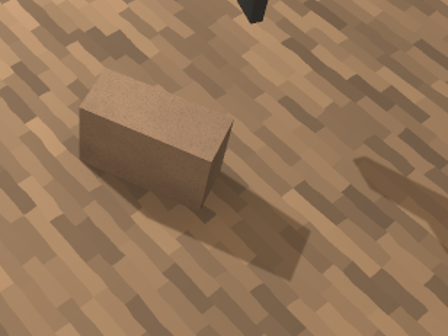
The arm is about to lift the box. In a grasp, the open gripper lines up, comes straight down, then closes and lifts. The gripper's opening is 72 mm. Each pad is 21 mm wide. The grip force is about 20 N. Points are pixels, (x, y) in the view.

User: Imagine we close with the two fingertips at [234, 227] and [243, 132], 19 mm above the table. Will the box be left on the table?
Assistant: Yes
